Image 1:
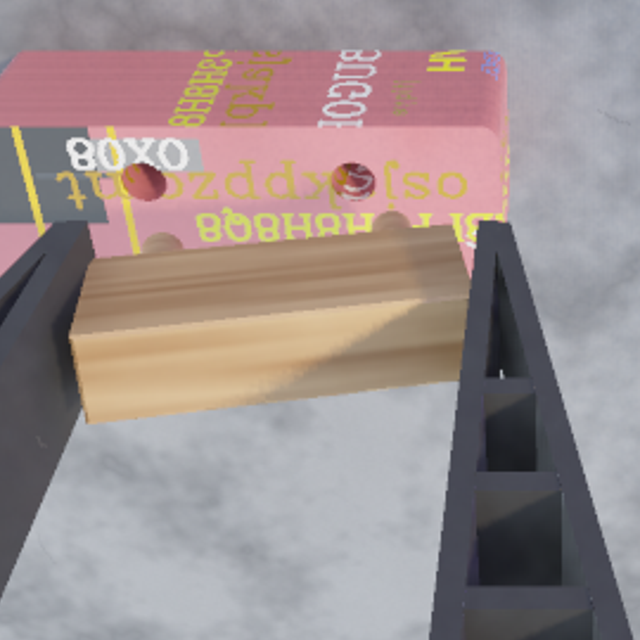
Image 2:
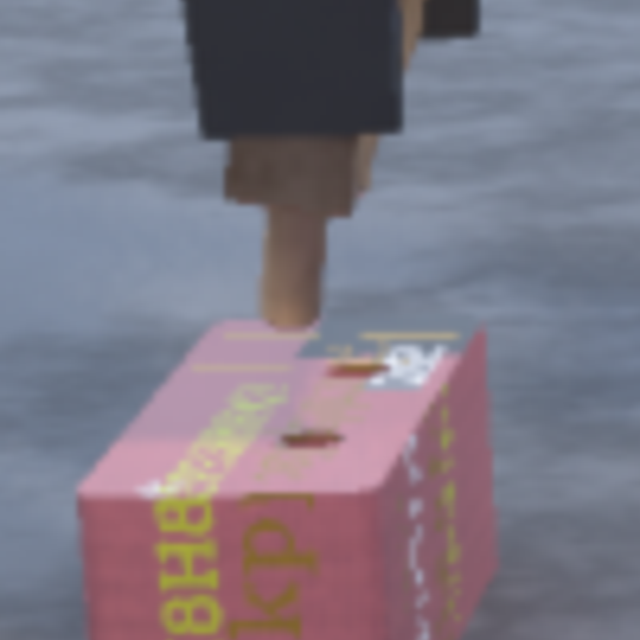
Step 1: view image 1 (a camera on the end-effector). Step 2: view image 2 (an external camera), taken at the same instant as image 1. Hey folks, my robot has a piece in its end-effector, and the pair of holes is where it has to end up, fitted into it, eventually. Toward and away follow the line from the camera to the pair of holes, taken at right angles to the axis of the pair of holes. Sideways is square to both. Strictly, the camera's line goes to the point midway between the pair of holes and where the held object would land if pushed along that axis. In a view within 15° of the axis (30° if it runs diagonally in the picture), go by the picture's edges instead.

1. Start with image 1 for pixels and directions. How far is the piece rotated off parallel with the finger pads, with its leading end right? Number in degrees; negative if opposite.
-12
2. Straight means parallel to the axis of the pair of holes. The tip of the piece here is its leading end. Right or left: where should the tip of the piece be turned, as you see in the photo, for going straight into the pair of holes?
right
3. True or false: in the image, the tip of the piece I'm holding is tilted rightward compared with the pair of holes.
False
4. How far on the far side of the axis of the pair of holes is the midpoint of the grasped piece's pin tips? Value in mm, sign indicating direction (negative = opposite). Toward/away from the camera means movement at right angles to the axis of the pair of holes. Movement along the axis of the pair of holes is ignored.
-2.9
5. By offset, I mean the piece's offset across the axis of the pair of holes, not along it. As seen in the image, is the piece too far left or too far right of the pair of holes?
Too far right
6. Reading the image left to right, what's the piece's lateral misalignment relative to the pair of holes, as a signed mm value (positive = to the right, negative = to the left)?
+6.0 mm
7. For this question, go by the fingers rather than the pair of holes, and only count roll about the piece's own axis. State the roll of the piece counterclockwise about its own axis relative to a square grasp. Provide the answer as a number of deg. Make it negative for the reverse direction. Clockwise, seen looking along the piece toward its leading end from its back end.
+1
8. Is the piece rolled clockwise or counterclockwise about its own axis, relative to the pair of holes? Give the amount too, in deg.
0°
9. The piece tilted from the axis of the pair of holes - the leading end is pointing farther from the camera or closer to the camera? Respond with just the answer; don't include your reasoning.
Farther
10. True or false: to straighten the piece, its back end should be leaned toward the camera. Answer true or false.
false
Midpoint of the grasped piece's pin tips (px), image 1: (278, 238)
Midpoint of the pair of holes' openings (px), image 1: (248, 182)
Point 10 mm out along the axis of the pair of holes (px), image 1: (233, 221)
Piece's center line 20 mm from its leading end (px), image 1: (281, 308)
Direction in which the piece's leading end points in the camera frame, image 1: [-0.21, -0.40, 0.89]
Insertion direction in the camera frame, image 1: [0.00, -0.56, 0.83]
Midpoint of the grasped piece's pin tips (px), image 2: (314, 253)
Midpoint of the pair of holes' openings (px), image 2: (333, 404)
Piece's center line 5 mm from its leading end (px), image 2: (319, 198)
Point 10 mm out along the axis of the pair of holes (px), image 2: (326, 290)
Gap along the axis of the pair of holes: 14.4 mm
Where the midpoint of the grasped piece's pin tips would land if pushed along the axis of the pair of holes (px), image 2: (325, 421)
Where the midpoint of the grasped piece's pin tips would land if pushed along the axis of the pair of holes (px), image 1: (298, 180)
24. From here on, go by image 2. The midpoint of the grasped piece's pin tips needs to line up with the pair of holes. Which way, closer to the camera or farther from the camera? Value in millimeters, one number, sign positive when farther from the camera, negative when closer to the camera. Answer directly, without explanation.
+6.6
